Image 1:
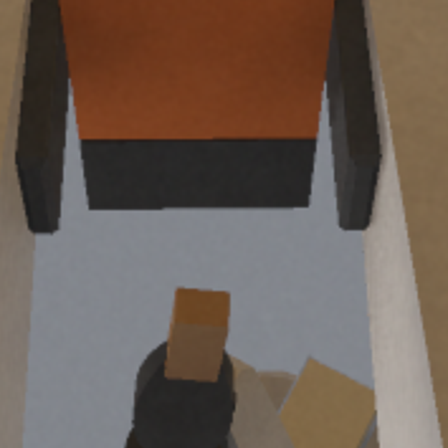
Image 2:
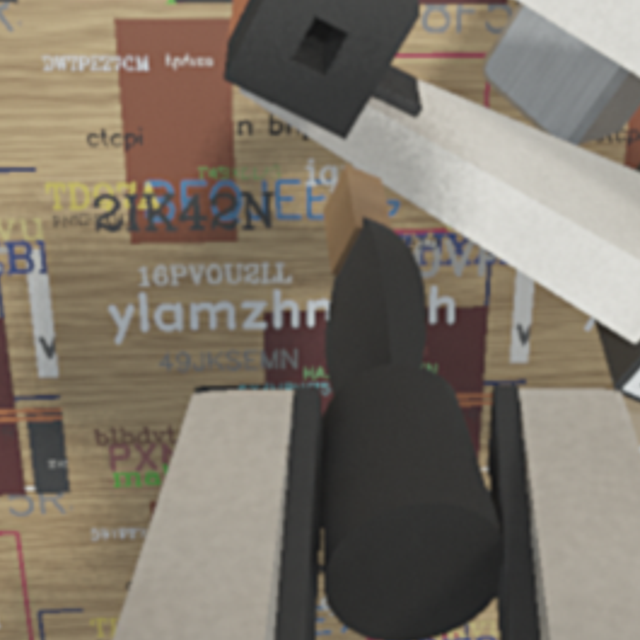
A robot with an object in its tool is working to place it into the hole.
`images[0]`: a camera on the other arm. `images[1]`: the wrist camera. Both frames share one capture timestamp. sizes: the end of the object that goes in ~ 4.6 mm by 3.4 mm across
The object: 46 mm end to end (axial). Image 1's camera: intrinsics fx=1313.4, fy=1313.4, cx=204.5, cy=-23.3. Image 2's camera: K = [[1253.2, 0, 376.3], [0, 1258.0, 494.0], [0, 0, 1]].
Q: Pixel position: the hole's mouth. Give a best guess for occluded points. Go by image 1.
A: (198, 123)
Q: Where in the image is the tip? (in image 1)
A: (202, 307)
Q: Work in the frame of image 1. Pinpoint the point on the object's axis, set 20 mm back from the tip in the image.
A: (182, 404)
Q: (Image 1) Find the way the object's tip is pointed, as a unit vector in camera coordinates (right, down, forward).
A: [0.09, -0.65, -0.75]
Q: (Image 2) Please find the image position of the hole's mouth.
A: (320, 48)
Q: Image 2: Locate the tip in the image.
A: (351, 193)
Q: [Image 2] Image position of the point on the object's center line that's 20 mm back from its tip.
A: (374, 324)
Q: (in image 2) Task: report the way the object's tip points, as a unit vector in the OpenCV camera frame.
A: [-0.10, -0.66, 0.75]
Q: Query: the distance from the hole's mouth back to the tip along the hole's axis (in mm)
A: 23 mm
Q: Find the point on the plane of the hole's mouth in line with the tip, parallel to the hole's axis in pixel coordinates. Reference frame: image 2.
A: (349, 65)
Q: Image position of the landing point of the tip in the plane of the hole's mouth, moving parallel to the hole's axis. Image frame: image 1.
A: (201, 164)
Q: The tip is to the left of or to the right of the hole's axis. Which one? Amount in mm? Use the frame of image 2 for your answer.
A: Right, 3 mm
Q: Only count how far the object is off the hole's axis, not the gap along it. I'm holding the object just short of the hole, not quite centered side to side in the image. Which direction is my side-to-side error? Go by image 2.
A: Rightward.
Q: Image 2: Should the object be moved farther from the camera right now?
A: No
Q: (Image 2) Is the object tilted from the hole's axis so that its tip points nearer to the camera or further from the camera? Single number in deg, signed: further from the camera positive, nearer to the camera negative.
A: +4
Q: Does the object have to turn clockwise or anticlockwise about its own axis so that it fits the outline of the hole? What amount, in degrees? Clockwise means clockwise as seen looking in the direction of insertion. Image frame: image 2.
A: Clockwise, 4°
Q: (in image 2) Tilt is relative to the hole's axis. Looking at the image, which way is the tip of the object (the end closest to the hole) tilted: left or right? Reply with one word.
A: left
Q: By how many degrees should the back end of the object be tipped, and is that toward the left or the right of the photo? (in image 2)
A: 4°, toward the left.
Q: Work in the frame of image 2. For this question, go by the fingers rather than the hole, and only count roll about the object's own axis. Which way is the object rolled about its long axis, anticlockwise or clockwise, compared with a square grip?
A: Clockwise
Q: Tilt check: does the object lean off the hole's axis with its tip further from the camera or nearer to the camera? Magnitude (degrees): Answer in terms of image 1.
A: Further, 2°
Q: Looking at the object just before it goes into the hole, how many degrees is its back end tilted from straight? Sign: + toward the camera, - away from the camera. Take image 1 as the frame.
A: +2°
